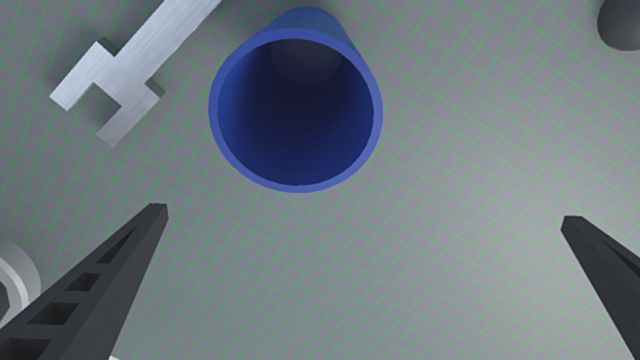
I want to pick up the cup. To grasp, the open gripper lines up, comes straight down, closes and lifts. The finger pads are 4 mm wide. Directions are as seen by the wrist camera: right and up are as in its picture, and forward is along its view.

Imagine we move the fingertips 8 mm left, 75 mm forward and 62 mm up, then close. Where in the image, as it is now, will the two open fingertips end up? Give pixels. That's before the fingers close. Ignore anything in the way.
(205, 34) and (445, 41)

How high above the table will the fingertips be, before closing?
91 mm

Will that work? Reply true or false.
false
